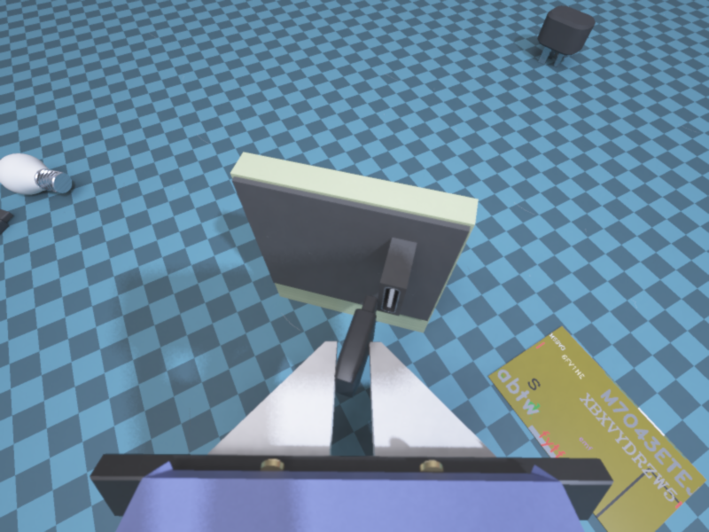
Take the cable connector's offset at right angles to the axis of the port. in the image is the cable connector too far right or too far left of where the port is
too far left
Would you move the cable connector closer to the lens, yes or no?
Yes
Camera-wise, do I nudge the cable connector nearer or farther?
nearer
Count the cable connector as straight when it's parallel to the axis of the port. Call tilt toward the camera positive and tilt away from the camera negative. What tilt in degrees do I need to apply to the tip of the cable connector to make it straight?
+2°
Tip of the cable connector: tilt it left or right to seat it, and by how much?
Left by 3°
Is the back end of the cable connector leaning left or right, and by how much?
Left, 3°
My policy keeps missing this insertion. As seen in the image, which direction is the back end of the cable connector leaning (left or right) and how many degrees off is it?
Left, 3 degrees
